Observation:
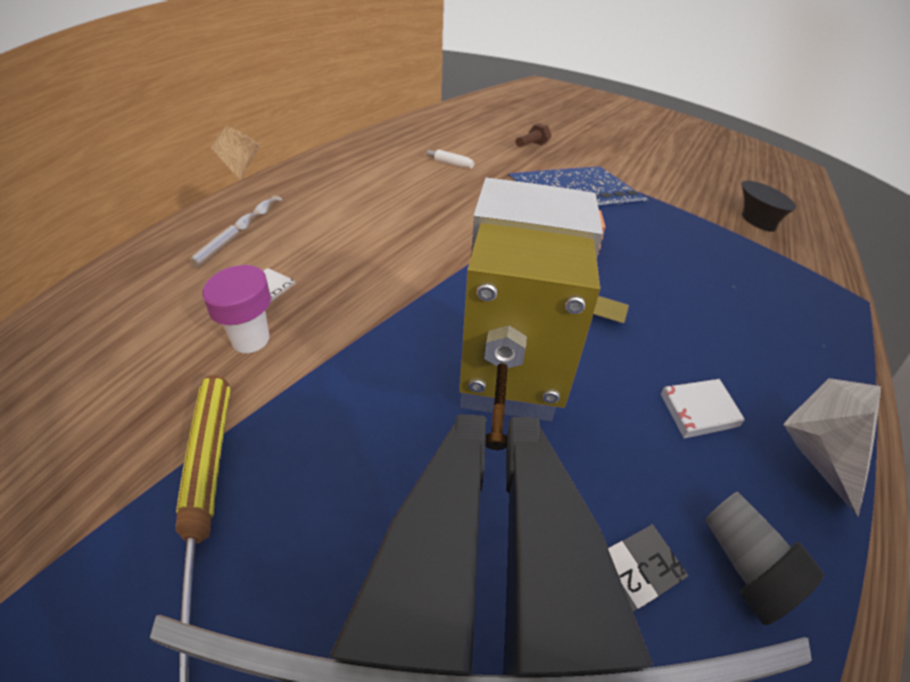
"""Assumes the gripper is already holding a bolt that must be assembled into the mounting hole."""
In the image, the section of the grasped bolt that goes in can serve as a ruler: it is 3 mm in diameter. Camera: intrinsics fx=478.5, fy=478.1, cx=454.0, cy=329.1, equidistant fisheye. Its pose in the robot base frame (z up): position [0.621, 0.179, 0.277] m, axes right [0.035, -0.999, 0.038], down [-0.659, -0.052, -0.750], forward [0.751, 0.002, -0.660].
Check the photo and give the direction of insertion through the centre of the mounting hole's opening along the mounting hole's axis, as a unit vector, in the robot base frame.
[0.99, -0.14, 0.00]
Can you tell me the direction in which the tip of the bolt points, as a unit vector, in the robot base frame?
[0.98, -0.08, 0.20]
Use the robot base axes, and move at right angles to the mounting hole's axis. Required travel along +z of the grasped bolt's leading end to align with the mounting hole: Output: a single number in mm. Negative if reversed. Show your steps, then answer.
Move right ≈ 0.1 mm, along [-0.14, -0.99, 0.01]
Move farther from the camera ≈ -0.7 mm, along [0.00, -0.01, -1.00]
z: 0.1 × 0.01 + -0.7 × -1.0 = 0.7 mm
So: 0.7
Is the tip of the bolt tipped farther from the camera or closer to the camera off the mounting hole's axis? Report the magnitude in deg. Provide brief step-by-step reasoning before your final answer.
If it were straight, the bolt would be seen about 45° from end-on
It's seen about 57° from end-on
Its back end leans 57 - 45 = 12° farther from the camera, so its tip points closer to the camera
So: Closer, 12 degrees
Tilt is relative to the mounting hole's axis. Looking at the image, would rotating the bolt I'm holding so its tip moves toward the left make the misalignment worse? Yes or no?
Yes
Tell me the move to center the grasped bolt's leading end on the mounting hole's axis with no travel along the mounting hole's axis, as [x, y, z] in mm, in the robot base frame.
[0.0, -0.1, 0.7]
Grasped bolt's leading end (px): [502, 365]
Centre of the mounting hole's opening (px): [504, 353]
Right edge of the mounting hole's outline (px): [512, 354]
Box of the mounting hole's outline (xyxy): [496, 347, 512, 359]
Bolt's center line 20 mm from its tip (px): [496, 433]
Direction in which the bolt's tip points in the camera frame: [0.13, -0.79, 0.60]
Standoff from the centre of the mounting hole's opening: 4.0 mm
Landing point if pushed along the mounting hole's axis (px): [504, 355]
